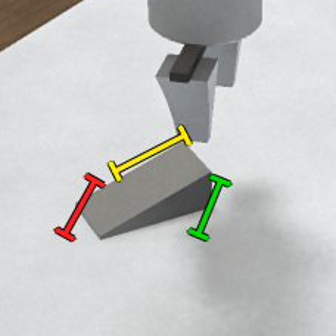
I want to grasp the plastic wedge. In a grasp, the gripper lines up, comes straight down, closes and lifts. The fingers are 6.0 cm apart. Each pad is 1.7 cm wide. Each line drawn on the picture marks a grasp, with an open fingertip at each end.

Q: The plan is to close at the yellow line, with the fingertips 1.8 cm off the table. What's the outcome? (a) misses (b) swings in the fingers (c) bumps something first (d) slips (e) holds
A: d
